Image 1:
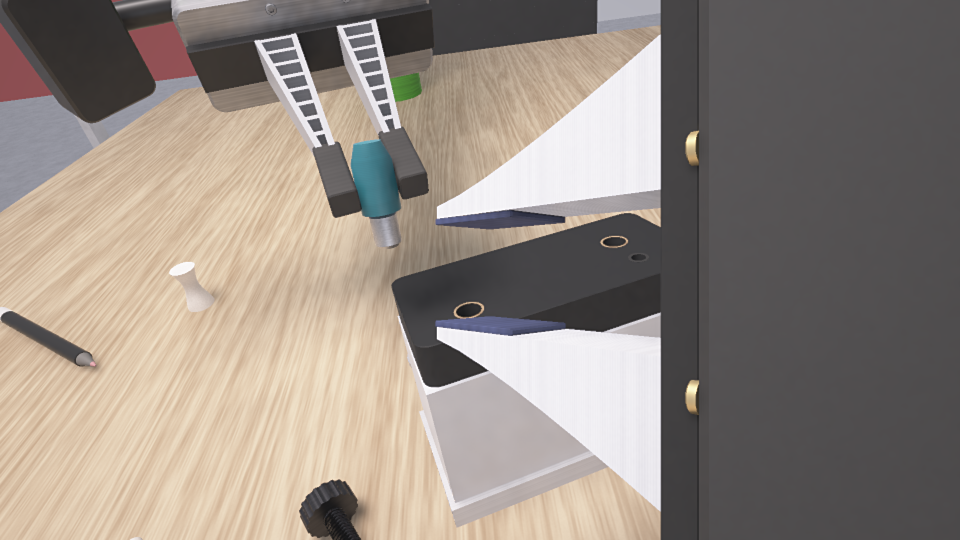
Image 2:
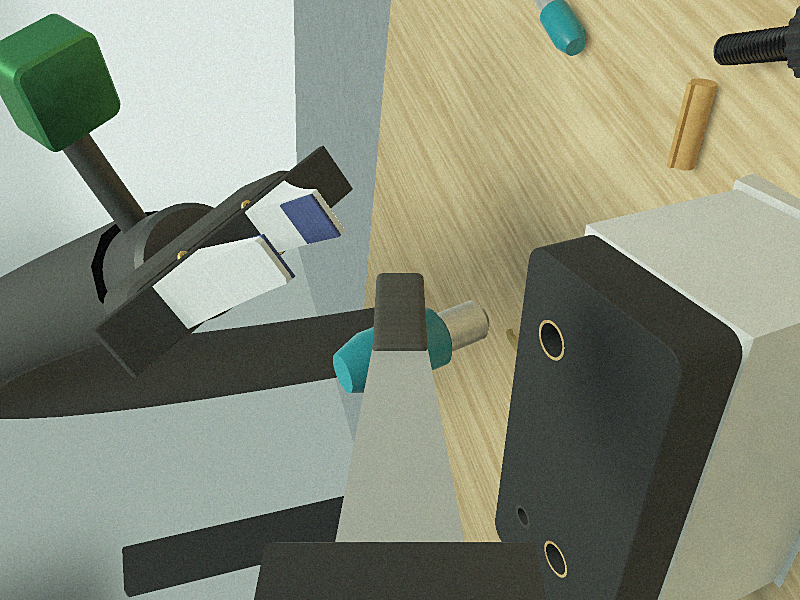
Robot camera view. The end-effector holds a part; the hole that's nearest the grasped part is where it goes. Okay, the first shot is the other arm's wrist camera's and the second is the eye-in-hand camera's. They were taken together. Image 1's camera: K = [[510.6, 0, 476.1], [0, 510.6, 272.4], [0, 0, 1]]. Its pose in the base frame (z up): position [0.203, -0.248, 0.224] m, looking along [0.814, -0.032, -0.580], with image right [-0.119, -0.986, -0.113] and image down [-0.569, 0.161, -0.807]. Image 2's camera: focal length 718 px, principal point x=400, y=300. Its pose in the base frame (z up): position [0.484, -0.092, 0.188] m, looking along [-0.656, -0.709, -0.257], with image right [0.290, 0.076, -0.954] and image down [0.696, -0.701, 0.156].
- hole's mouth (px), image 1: x=468, y=310
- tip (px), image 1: x=389, y=246
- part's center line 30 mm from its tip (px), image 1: x=372, y=168
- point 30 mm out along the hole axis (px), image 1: x=455, y=244
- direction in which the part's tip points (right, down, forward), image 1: [0.14, 0.92, 0.37]
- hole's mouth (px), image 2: x=551, y=340
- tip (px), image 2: x=480, y=317
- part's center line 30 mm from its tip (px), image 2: x=378, y=359
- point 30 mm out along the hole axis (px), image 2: x=464, y=366
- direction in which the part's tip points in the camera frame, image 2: [0.86, -0.32, 0.41]
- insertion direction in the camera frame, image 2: [0.90, -0.23, 0.37]
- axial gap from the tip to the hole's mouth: 32.4 mm
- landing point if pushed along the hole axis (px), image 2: x=584, y=289
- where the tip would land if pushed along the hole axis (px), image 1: x=408, y=316
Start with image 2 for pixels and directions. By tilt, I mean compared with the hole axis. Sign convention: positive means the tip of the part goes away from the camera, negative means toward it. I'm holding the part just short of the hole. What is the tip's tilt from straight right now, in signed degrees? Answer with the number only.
2
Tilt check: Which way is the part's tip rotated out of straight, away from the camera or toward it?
The tip is rotated 2° away from the camera.
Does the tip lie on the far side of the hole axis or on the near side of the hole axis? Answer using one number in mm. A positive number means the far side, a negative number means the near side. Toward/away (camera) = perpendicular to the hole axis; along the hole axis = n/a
-23.1
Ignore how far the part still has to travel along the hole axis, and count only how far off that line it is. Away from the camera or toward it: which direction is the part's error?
Toward the camera.
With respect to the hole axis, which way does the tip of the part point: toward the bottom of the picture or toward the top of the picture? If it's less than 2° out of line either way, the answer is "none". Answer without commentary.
up
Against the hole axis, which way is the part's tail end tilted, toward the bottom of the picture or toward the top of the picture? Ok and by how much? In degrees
down, 6°
